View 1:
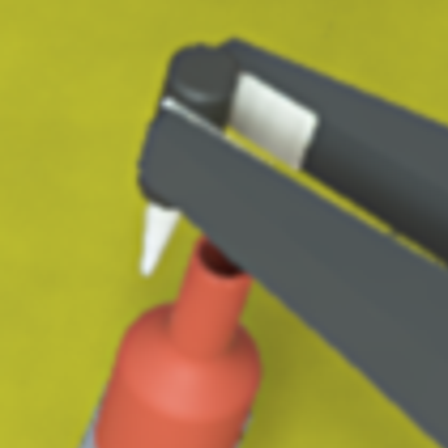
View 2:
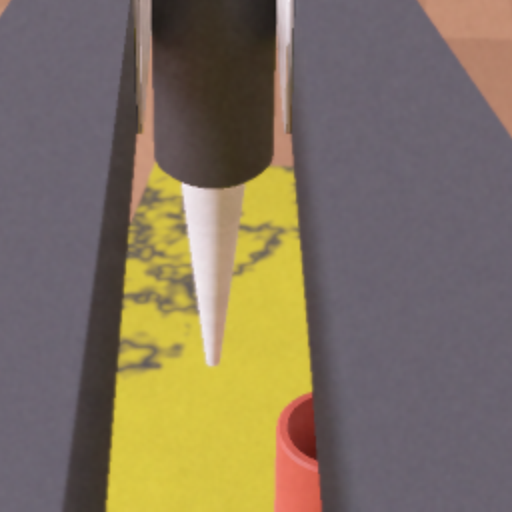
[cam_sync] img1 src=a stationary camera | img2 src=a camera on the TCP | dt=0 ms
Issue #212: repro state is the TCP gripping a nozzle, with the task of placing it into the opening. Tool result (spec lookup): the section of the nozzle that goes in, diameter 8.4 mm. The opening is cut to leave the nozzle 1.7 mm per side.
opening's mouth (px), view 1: [226, 255]
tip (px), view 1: [146, 270]
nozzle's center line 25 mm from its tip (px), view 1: [166, 202]
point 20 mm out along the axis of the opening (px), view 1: [244, 201]
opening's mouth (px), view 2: [335, 428]
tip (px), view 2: [213, 361]
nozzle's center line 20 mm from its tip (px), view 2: [213, 234]
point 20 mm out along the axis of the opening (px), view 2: [341, 297]
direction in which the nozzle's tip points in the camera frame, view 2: [0.00, 0.91, 0.41]
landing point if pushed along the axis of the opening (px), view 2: [213, 368]
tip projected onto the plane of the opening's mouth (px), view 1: [145, 273]
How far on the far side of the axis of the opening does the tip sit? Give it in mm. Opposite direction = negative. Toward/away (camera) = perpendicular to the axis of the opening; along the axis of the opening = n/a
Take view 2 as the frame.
9.8
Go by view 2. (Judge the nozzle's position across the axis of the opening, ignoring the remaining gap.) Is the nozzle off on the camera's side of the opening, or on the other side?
the other side
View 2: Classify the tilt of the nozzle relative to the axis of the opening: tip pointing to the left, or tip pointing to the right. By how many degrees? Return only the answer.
0°
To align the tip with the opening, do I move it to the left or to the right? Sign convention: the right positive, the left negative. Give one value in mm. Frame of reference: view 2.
15.5
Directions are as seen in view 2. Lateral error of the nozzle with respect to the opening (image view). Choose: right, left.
Left
